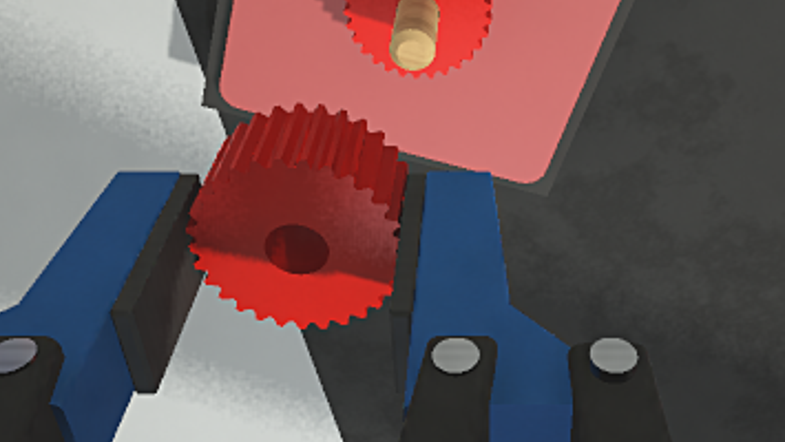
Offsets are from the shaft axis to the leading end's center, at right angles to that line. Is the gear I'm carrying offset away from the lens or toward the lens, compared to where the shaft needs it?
It's offset away from the lens.
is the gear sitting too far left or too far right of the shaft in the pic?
too far left
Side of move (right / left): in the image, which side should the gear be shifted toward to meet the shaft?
Right
